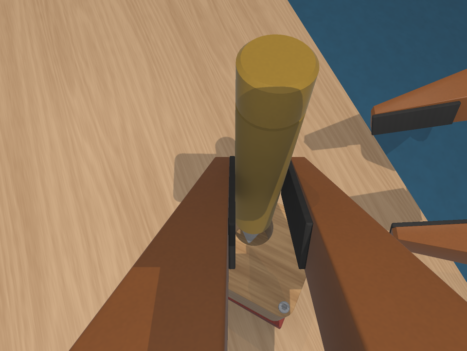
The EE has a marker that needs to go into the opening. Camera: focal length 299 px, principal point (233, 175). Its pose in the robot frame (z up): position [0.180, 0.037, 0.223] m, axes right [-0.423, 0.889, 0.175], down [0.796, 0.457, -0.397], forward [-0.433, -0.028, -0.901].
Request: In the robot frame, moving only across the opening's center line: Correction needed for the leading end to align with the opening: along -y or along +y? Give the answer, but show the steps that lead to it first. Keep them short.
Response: Move right ≈ 1.2 mm, along [-0.26, 0.95, 0.19]
Move farther from the camera ≈ 12.3 mm, along [-0.97, -0.25, -0.06]
y: 1.2 × 0.95 + 12.3 × -0.25 = -1.9 mm
Answer: -y

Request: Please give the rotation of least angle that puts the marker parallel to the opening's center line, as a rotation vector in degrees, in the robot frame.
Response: [0, 0, 0]

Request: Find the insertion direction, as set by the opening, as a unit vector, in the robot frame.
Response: [0.01, 0.20, -0.98]

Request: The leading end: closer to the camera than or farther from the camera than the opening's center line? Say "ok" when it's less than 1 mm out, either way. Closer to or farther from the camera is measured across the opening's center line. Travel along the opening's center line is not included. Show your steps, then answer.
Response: Leading end at (249, 241), opening at (253, 226)
Gap along the axis ≈ 6.3 mm
Pushed straight in, it lands at (248, 244)
Its miss has a component of 19.1 px closer to the camera
Scale that way ≈ 1.55 px/mm
Offset = 19.1 / 1.55 = 12.3 mm
Answer: Closer

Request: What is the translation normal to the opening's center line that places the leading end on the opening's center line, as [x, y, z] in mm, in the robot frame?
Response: [-12.2, -2.0, -0.5]

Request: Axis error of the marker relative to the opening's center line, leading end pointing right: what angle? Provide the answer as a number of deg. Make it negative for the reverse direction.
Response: 0

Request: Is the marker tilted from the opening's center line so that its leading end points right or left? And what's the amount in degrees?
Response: 0 degrees
